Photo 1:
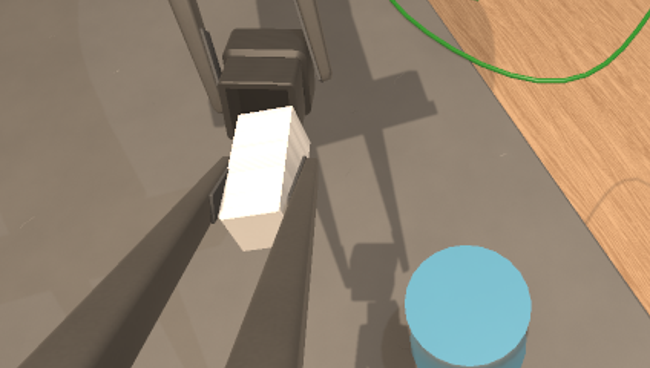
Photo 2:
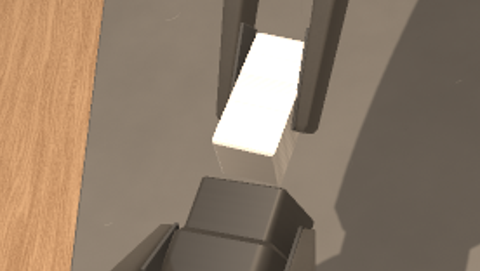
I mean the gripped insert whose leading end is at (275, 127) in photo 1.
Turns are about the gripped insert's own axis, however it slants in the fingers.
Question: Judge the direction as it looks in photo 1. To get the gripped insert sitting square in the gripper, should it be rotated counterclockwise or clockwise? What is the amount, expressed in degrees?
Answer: clockwise, 13°
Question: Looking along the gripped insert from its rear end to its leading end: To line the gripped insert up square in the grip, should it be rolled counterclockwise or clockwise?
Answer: clockwise
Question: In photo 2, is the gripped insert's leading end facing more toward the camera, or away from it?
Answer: toward
